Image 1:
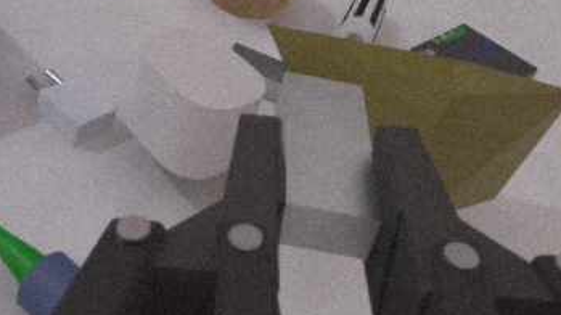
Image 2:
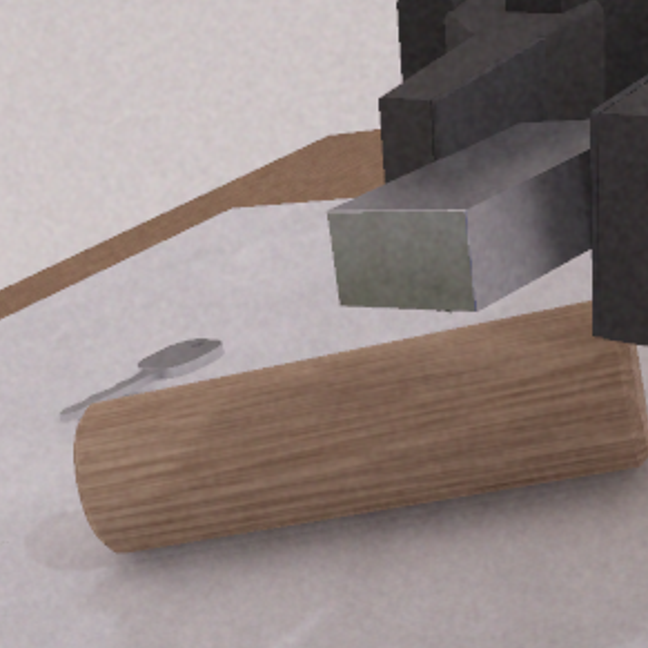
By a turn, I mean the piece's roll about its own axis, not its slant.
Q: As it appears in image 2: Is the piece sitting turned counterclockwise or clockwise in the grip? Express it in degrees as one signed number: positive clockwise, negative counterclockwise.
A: -6.8
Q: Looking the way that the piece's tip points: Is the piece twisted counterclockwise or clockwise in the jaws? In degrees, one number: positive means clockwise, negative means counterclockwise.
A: 6.8
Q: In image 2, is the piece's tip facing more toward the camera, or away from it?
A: Toward
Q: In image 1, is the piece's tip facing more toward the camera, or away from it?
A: Away
